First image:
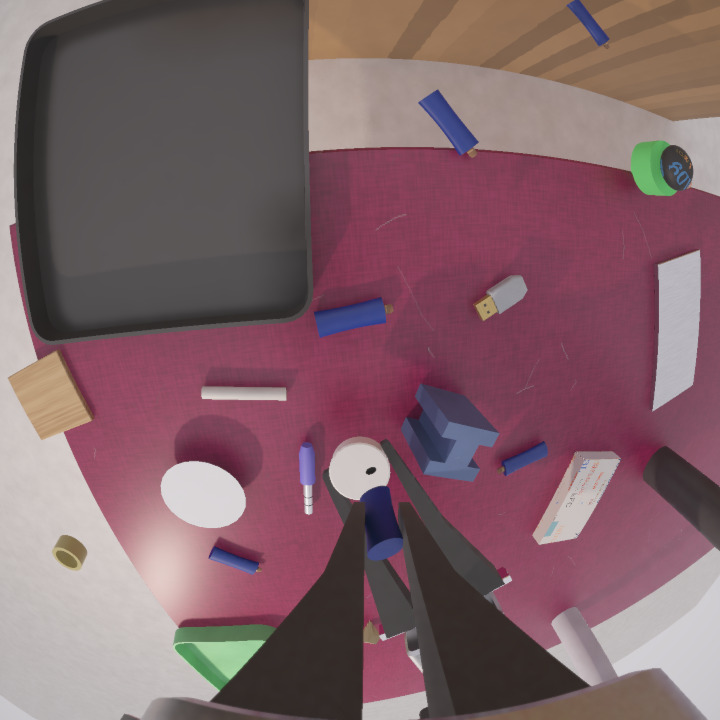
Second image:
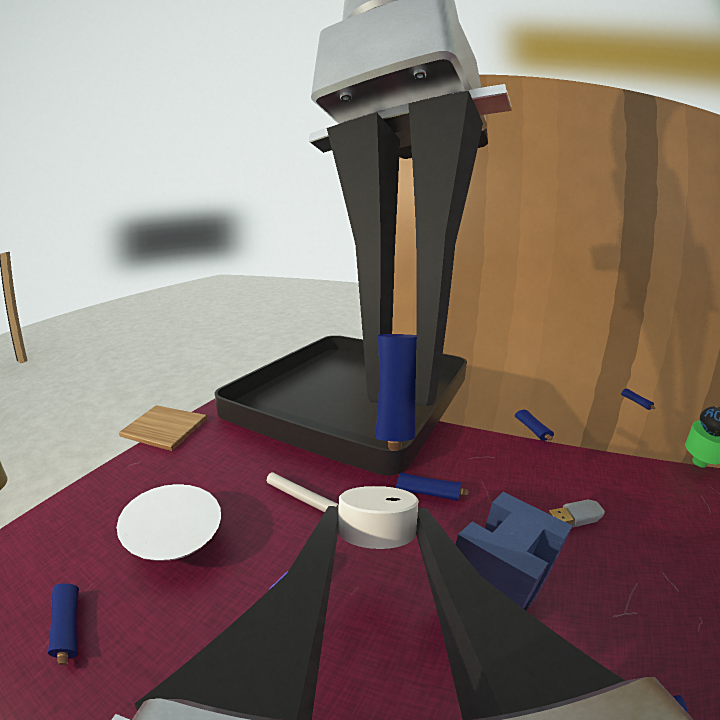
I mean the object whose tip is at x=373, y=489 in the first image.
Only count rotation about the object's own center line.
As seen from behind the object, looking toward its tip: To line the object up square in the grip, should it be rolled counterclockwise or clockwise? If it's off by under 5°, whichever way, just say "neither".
Clockwise

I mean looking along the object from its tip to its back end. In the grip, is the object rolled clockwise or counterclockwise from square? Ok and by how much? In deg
Clockwise, 31°

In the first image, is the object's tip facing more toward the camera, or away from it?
Away

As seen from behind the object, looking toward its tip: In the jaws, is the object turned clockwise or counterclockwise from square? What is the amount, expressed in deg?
Counterclockwise, 31°

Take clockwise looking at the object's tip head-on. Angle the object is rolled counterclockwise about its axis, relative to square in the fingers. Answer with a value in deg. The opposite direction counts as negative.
-31
